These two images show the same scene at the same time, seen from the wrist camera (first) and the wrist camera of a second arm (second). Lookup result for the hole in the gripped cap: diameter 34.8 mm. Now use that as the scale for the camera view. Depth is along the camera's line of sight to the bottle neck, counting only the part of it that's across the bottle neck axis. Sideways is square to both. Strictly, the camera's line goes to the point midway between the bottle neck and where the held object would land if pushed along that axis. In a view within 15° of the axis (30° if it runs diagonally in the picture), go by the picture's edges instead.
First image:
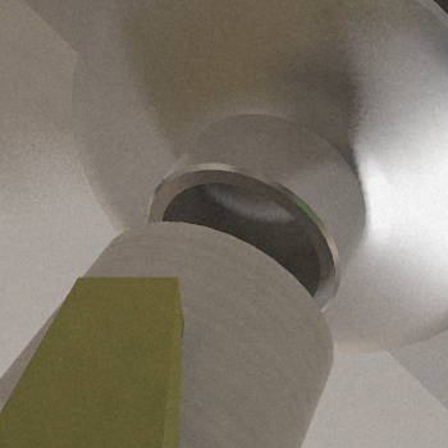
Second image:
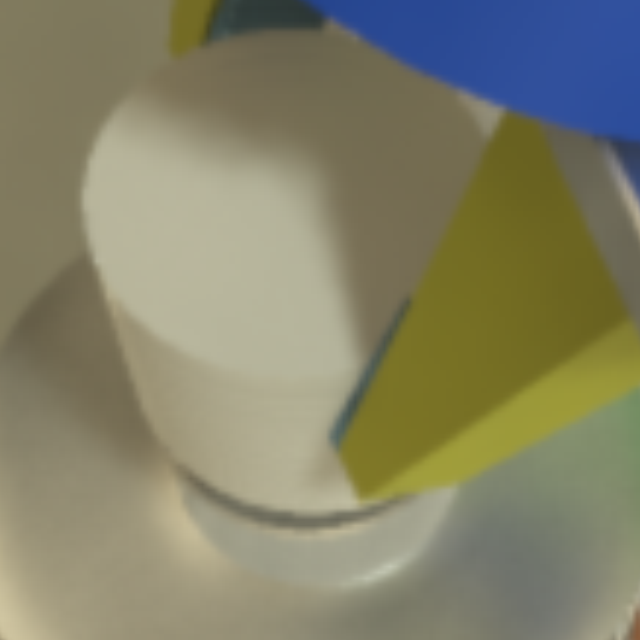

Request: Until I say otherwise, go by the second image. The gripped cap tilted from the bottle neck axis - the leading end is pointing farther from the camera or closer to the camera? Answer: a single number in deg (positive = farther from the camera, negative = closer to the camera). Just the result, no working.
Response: 0
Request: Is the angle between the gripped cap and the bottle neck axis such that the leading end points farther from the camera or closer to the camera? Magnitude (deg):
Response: 0°
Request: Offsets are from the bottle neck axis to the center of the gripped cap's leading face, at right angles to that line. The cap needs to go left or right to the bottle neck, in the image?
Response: Left
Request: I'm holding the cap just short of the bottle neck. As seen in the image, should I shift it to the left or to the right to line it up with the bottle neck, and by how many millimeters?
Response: To the left, 1.6 mm
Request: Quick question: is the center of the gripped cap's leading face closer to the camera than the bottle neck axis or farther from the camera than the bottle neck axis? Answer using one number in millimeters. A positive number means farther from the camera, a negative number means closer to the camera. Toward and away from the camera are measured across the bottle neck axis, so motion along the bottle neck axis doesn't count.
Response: -1.3
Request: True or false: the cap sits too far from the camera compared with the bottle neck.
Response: False
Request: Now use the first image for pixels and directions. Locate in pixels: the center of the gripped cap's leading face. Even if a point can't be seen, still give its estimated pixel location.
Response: (211, 323)
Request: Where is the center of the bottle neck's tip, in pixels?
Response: (238, 254)
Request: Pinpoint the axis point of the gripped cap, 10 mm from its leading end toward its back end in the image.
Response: (182, 373)
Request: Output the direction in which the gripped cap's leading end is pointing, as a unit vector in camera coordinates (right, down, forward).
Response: [0.36, -0.65, 0.67]
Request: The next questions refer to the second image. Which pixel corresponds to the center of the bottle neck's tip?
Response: (310, 400)
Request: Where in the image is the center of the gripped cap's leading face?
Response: (318, 352)
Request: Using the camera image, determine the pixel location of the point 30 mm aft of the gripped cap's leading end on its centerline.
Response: (297, 202)
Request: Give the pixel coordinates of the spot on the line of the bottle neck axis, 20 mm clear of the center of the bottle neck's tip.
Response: (296, 315)
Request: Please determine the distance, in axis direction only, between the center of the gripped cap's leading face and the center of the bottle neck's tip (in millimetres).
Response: 13.6 mm
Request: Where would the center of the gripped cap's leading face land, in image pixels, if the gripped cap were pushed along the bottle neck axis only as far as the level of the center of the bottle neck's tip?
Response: (326, 408)
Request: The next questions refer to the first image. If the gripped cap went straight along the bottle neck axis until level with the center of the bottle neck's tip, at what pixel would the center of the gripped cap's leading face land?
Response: (246, 264)
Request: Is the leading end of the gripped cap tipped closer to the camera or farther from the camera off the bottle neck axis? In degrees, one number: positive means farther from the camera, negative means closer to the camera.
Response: 1
